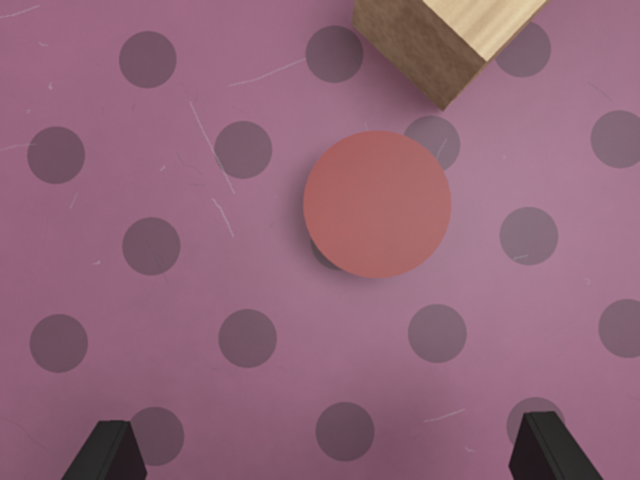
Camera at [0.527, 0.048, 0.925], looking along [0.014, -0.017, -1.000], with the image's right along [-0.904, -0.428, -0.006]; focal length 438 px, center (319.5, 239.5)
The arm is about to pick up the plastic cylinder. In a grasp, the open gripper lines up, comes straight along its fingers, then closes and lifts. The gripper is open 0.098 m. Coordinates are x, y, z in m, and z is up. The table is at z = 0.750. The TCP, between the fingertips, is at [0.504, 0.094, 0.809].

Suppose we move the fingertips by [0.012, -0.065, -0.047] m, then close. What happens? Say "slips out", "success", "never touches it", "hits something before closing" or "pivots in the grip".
success

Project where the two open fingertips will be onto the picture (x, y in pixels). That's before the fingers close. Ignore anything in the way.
[238, 215] and [502, 209]
